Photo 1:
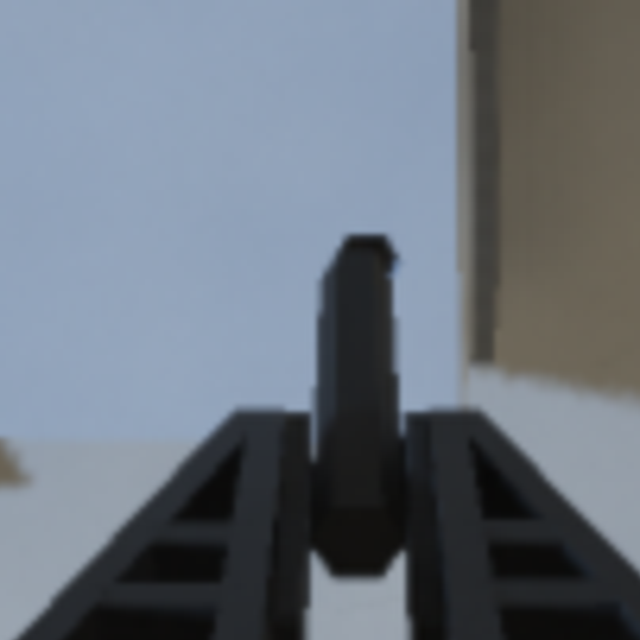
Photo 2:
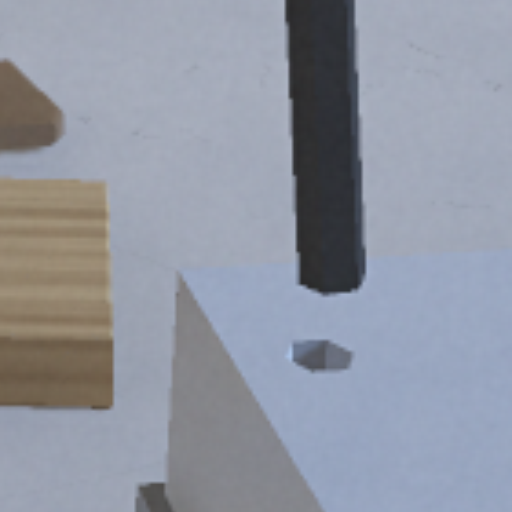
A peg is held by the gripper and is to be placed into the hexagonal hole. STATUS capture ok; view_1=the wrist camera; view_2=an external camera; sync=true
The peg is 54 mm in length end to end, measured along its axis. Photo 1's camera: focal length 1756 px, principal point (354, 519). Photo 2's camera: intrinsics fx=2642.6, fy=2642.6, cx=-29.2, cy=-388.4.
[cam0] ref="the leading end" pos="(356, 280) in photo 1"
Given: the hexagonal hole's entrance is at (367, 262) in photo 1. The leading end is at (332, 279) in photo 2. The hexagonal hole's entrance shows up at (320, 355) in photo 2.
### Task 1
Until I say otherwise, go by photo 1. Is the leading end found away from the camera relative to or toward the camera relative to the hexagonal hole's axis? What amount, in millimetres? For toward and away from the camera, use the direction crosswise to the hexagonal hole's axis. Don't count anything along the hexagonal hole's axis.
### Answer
Toward, 1.6 mm

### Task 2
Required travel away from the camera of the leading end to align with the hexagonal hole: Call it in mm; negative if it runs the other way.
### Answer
1.6
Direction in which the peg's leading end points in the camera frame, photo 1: [0.00, -0.49, 0.87]
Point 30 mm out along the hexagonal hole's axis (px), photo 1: (334, 377)

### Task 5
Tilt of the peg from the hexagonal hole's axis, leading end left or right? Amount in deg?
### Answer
Left, 6°

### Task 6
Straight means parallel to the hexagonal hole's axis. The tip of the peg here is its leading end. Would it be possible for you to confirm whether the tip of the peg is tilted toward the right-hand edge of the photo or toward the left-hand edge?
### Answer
It is tilted toward the left-hand edge.
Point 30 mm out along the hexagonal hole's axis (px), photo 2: (338, 93)
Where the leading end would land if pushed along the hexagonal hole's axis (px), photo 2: (326, 363)
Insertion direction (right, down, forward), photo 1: [0.11, -0.48, 0.87]
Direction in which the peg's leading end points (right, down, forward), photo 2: [0.07, 0.97, 0.23]
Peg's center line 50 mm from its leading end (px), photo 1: (357, 520)
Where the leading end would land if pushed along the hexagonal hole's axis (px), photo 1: (365, 247)
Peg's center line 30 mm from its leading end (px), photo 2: (320, 12)

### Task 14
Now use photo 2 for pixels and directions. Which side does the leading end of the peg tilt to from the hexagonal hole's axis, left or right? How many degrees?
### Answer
Right, 6°
